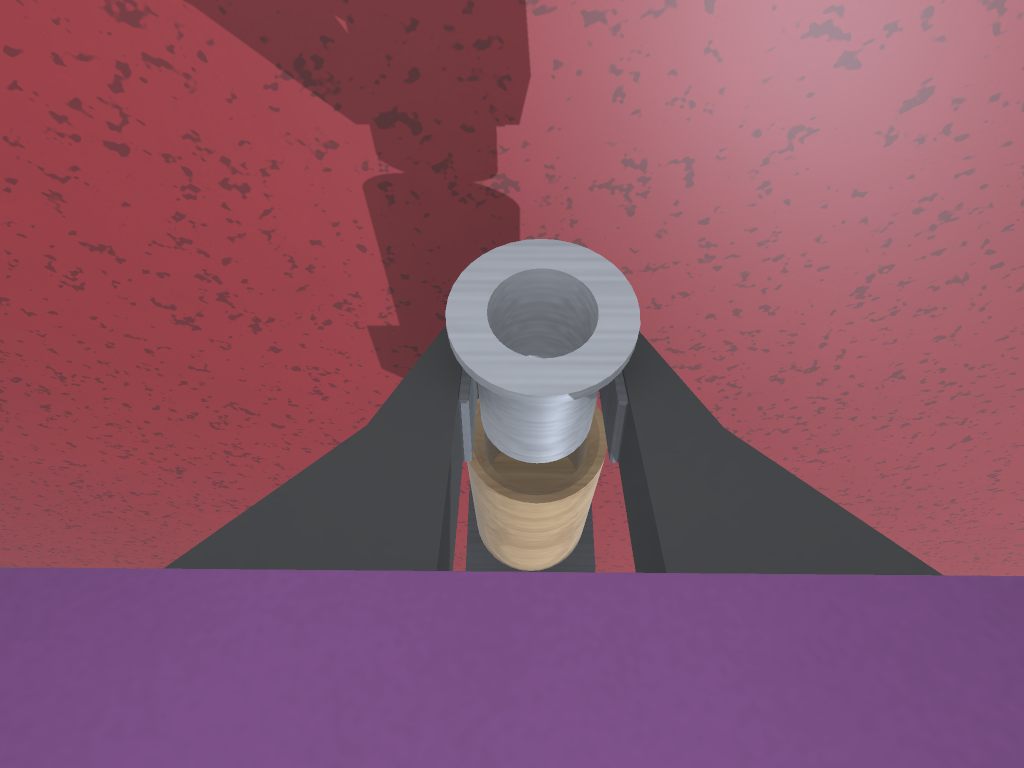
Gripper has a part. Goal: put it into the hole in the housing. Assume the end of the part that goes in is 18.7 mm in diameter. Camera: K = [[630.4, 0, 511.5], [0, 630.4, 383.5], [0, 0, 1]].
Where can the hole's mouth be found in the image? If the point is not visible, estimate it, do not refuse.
(535, 434)

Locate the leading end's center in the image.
(536, 411)

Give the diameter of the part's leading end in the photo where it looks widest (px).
111

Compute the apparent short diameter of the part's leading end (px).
98

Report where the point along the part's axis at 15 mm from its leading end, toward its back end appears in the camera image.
(539, 363)

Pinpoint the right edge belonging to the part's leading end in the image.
(592, 415)

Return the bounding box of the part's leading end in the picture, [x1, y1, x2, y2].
[481, 364, 592, 462]

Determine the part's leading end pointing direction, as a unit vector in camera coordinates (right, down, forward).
[0.01, 0.51, 0.86]

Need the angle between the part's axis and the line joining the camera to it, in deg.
28

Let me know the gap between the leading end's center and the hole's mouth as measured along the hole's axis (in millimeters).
8.6

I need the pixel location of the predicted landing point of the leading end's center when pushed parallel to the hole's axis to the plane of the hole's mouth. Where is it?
(535, 434)

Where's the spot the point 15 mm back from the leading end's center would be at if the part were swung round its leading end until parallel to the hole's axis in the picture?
(539, 364)

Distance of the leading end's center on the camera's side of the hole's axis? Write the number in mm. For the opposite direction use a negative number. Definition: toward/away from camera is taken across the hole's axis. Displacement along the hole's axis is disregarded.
-0.1

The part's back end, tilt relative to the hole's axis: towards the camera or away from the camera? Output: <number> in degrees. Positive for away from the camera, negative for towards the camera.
0
